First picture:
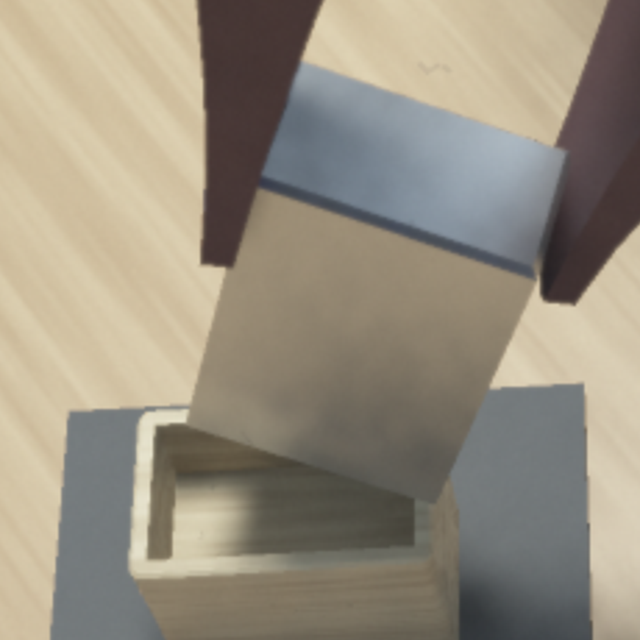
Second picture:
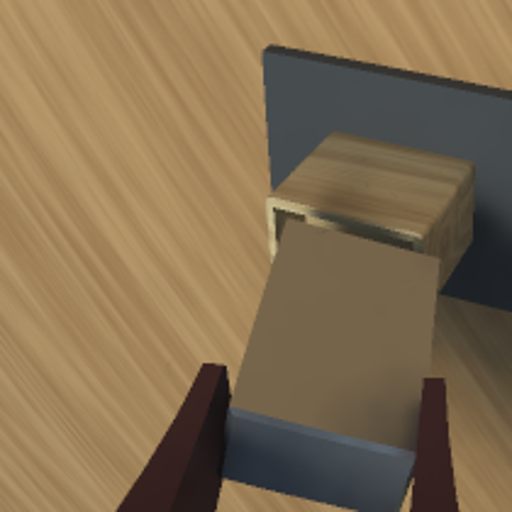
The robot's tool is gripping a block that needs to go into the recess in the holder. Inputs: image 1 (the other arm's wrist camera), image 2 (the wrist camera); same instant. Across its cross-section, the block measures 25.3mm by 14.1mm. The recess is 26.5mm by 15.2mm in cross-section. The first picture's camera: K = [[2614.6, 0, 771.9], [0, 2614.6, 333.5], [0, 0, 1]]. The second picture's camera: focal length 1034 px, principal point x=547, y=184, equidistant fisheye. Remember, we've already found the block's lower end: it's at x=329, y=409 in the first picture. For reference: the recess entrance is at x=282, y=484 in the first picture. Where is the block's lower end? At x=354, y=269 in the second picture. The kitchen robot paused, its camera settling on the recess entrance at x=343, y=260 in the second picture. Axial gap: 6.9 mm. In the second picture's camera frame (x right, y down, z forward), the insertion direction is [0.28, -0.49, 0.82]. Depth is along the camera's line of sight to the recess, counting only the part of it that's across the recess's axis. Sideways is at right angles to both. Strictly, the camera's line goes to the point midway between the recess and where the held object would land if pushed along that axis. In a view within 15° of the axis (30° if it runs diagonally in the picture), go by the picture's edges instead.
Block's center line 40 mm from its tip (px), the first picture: x=407, y=191
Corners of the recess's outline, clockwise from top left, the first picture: x=154, y=424, x=415, y=410, x=414, y=546, x=145, y=561
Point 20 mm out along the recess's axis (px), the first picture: x=247, y=390
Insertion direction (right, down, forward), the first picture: [0.00, 0.49, 0.87]
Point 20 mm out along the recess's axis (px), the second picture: x=289, y=329
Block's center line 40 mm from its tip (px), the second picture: x=319, y=445
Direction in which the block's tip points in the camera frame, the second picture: [-0.03, -0.52, 0.85]
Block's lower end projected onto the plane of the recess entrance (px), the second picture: x=371, y=246
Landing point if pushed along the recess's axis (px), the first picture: x=339, y=441
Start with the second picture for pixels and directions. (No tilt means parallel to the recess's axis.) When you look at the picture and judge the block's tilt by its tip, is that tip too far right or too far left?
The tip is too far left.
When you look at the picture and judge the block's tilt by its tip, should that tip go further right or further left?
The tip should go further right.
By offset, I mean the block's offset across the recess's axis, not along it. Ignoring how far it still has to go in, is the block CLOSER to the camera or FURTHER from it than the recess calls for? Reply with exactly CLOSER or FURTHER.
CLOSER
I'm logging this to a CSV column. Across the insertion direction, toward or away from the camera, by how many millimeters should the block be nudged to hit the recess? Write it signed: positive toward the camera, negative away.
-7
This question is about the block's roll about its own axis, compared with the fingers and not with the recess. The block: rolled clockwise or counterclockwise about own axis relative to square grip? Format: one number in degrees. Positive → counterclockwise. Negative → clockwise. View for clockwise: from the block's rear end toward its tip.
-15
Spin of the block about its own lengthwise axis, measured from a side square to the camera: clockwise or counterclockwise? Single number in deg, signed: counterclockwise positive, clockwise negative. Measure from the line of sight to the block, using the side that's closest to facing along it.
-3
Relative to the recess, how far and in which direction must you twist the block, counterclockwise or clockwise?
Twist it 15° counterclockwise.
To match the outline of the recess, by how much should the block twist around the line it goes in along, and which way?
Anticlockwise, 15°.
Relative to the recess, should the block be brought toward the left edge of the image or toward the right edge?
It should be brought toward the left edge.
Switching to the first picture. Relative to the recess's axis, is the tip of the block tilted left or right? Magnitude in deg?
Left, 17°
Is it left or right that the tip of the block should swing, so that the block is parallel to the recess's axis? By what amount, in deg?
Right, 17°
